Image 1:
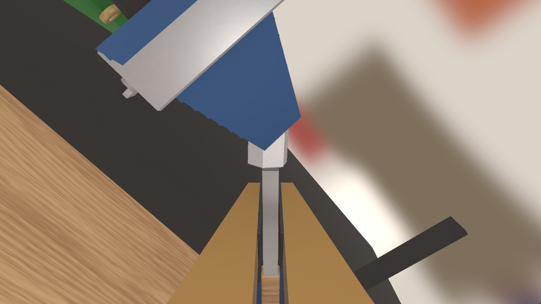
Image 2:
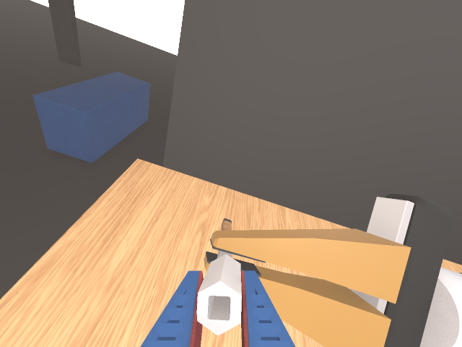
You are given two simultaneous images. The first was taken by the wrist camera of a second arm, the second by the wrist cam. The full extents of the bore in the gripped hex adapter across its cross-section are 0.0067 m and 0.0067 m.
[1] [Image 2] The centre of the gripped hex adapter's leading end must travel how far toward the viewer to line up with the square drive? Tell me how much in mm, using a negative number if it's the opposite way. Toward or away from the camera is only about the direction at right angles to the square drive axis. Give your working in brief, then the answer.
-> Image 2: leading end at (225, 271), square drive at (223, 266)
Image 1: leading end at (267, 163), square drive at (270, 168)
Let g be the gap along the axis, d the offset away from image 2's camera, and s the offset to the right in image 2
s ≈ 1.0 mm
In image 2 it looks 2.2 mm out along the axis: 0.36 g + 0.93 d - 0.01 s = 2.2
In image 1 it looks 1.9 mm out along the axis: 0.94 g - 0.09 d - 0.33 s = 1.9
Solving: g = 2.5 mm, d = 1.4 mm
So: 1.4
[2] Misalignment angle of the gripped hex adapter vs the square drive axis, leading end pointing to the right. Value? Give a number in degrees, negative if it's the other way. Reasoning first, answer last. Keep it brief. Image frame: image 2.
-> Leading end at (225, 271)
20 mm back along its center line: (221, 292)
If it were straight, that would be at (224, 296)
The difference has a component of 2.7 px to the left
At about 2.87 px/mm, that's 2.7 / 2.87 = 0.9 mm
Its tail end leans asin(0.9 / 20) = 3° that way, so its leading end points to the right
So: 3
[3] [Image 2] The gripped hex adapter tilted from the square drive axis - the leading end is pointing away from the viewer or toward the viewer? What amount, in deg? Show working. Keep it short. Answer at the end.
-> Leading end at (225, 271)
20 mm back along its center line: (221, 292)
If it were straight, that would be at (224, 296)
The difference has a component of 3.1 px toward the viewer
At about 2.98 px/mm, that's 3.1 / 2.98 = 1.0 mm
Its tail end leans asin(1.0 / 20) = 3° that way, so its leading end points away from the viewer
So: Away, 3 degrees
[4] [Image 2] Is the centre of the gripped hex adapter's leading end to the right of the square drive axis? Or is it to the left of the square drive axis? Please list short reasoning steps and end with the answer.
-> Leading end at (225, 271), square drive at (223, 266)
Gap along the axis ≈ 2.5 mm
Pushed straight on, it lands at (225, 269)
Its miss has a component of 2.2 px to the right
Scale that way ≈ 2.17 px/mm
Offset = 2.2 / 2.17 = 1.0 mm
So: Right
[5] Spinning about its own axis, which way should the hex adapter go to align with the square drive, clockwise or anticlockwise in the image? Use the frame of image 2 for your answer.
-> It should go clockwise.
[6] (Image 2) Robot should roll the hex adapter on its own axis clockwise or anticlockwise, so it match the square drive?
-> clockwise
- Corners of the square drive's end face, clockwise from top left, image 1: (262, 165), (278, 165), (278, 170), (262, 170)
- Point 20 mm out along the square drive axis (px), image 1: (270, 116)
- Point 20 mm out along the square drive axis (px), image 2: (221, 288)
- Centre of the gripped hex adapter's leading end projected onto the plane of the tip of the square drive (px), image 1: (267, 169)
